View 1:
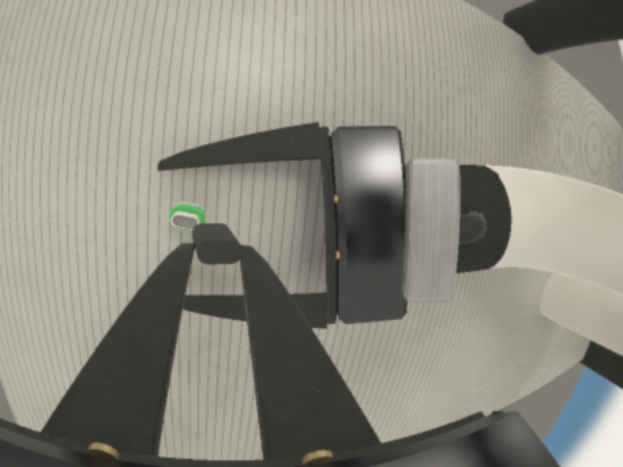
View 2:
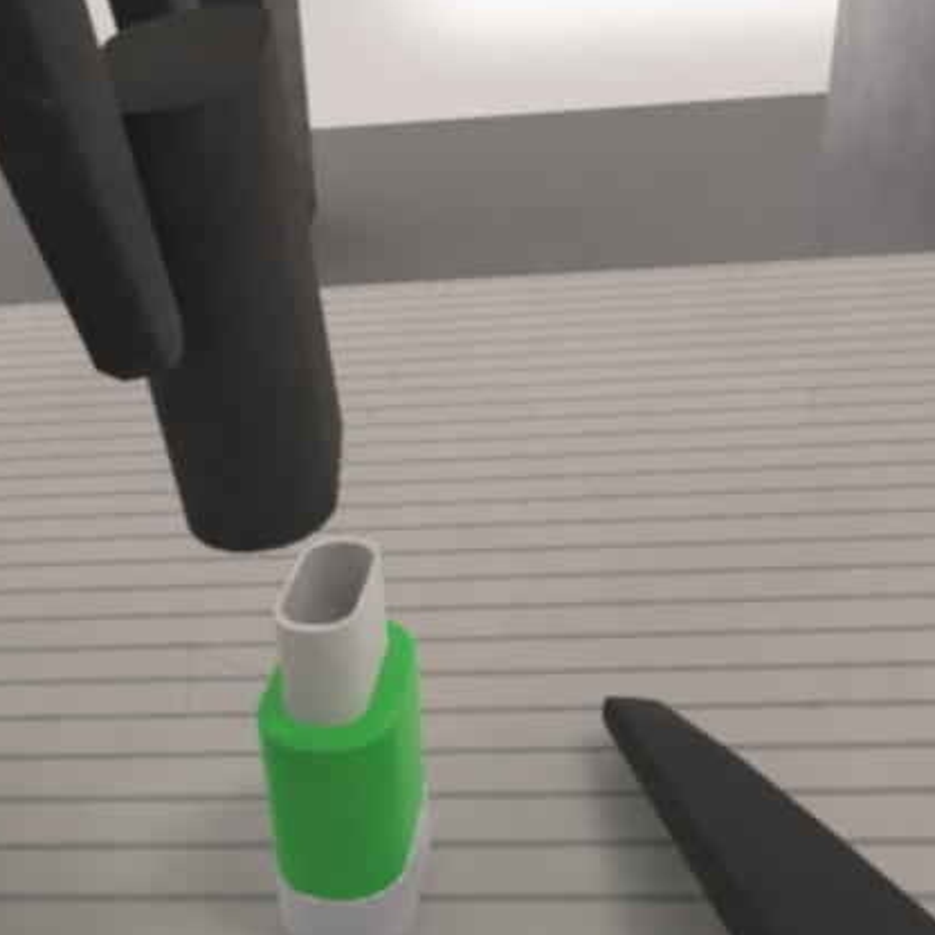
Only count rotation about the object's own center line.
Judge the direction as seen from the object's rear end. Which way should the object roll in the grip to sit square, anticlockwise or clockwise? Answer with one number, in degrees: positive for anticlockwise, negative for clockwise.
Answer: 0.2
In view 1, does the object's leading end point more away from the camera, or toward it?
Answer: Away
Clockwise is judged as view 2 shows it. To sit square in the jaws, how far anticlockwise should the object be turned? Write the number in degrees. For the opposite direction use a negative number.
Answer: 0.2
